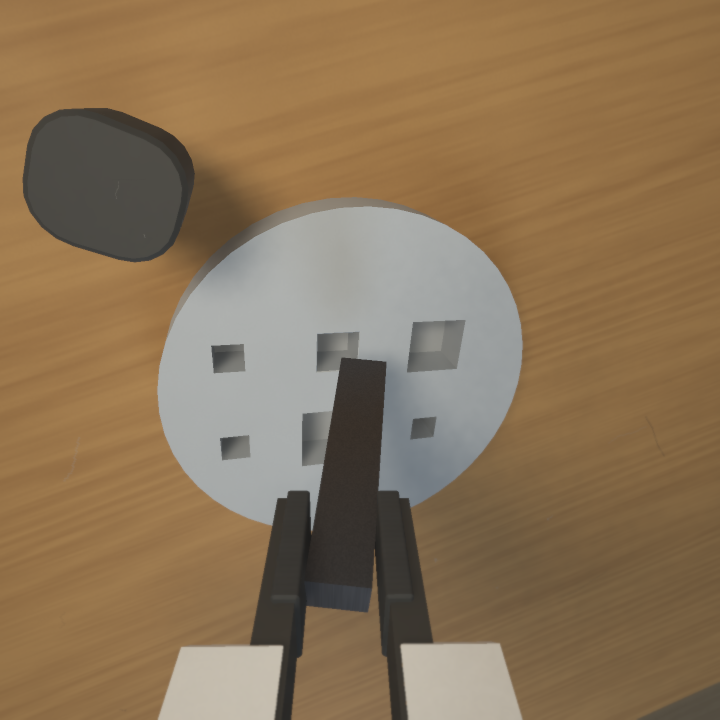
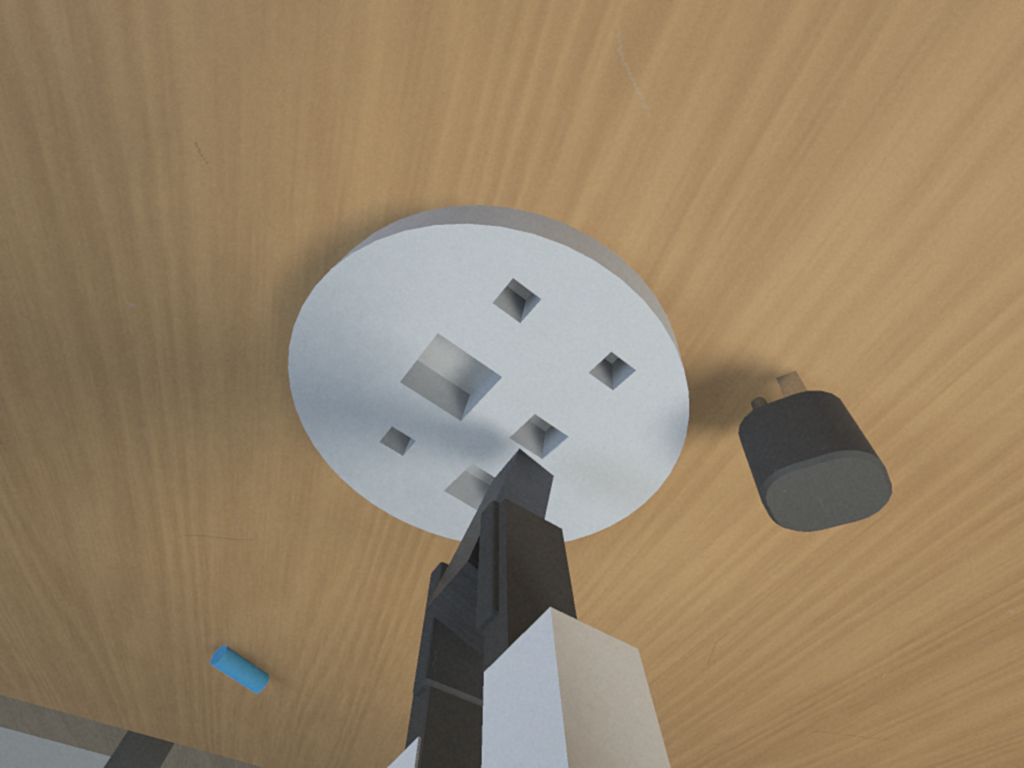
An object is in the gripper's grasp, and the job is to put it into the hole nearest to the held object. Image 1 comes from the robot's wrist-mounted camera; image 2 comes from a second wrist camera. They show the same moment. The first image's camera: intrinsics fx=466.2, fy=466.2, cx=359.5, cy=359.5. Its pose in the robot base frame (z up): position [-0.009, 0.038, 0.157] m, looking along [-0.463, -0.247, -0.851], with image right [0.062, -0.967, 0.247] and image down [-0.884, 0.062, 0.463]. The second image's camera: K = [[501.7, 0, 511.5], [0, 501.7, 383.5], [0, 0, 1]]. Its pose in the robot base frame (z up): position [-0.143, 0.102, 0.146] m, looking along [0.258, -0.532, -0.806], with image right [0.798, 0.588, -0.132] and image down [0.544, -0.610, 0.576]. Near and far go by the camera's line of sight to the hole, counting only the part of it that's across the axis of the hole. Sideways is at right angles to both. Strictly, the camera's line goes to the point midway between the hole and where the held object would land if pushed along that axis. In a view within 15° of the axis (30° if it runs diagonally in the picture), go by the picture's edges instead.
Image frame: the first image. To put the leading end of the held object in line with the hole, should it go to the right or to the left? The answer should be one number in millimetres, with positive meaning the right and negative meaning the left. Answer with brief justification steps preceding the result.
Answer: Tip at (362, 375), hole at (338, 352)
Gap along the axis ≈ 15.7 mm
Pushed straight in, it lands at (351, 353)
Its miss has a component of 11.7 px to the right
Scale that way ≈ 2.9 px/mm
Offset = 11.7 / 2.9 = 4.0 mm
Answer: -4.0

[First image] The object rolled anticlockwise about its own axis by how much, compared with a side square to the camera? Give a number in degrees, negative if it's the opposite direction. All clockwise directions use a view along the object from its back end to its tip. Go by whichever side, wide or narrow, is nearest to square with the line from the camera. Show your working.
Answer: Across its tip, its midline runs from (340, 373) to (384, 377)
Square to the camera, that would run from (341, 372) to (384, 377)
So it's rolled about 2° anticlockwise
Answer: 2

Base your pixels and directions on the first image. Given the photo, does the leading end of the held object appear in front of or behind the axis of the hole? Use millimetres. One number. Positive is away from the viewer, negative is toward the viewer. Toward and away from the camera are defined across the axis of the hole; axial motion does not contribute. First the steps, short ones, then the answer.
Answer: The first image: tip at (362, 375), hole at (338, 352)
The second image: tip at (523, 477), hole at (538, 437)
Let g be the gap along the axis, d the offset away from the first image's camera, and s the offset to the right in the first image
s ≈ 4.0 mm
In the first image it looks 10.0 mm out along the axis: 0.49 g + 0.87 d - 0.02 s = 10.0
In the second image it looks 13.2 mm out along the axis: 0.67 g - 0.09 d + 0.74 s = 13.2
Solving: g = 15.7 mm, d = 2.8 mm
Answer: 2.8

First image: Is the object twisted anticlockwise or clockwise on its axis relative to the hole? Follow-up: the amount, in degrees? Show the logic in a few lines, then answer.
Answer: Across its tip, its midline runs from (340, 373) to (384, 377)
Matched to the hole, that would run from (341, 372) to (384, 378)
So it's rolled about 2° anticlockwise
Answer: 2° anticlockwise

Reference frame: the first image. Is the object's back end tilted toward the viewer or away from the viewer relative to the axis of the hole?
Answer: away

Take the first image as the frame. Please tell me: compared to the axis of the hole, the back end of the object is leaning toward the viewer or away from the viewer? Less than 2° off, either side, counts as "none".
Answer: away
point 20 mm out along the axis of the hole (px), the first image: (351, 381)
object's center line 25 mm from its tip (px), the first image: (355, 438)
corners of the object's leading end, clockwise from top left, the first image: (341, 357), (386, 361), (382, 392), (340, 388)
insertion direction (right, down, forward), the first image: [-0.25, -0.46, 0.85]
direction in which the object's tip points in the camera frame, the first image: [0.09, -0.68, 0.73]
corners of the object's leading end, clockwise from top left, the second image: (519, 448), (553, 475), (526, 506), (493, 479)
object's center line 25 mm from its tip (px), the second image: (510, 511)
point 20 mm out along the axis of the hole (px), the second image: (532, 480)
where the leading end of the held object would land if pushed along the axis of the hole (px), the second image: (528, 444)
